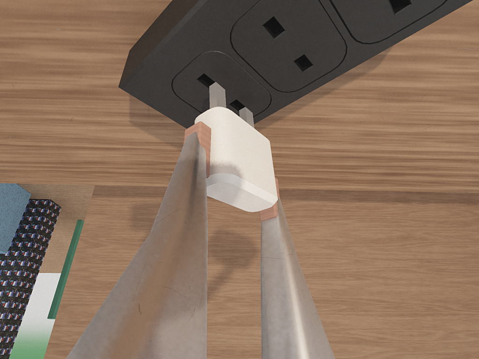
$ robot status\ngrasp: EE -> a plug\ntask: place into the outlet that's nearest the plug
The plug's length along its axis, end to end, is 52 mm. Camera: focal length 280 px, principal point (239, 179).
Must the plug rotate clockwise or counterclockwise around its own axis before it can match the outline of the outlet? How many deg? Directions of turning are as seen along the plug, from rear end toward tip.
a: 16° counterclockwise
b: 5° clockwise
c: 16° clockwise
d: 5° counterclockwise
d
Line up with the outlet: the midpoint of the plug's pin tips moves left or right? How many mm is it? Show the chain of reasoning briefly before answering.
Tip at (232, 99), outlet at (222, 94)
Gap along the axis ≈ 6.1 mm
Pushed straight in, it lands at (232, 90)
Its miss has a component of 9.6 px right
Scale that way ≈ 2.01 px/mm
Offset = 9.6 / 2.01 = 4.8 mm
Final answer: Left, 4.8 mm
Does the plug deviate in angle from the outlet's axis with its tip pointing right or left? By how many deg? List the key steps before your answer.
Tip at (232, 99)
50 mm back along its center line: (239, 194)
If it were straight, that would be at (229, 192)
The difference has a component of 10.5 px right
At about 2.49 px/mm, that's 10.5 / 2.49 = 4.2 mm
Its rear end leans asin(4.2 / 50) = 5° that way, so its tip points left
Final answer: Left, 5°
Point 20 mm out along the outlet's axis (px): (221, 125)
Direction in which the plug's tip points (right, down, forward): [-0.07, -0.89, 0.44]
